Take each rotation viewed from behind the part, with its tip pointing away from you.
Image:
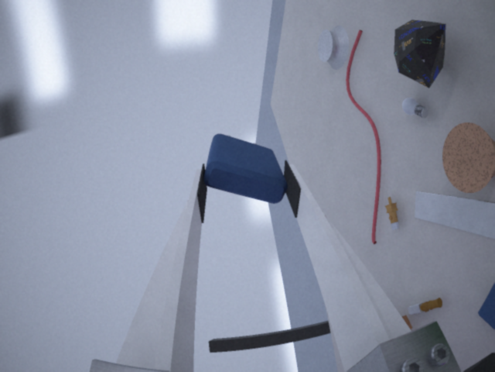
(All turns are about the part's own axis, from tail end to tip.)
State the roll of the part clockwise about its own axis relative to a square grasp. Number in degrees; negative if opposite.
20

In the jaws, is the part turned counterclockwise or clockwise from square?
clockwise
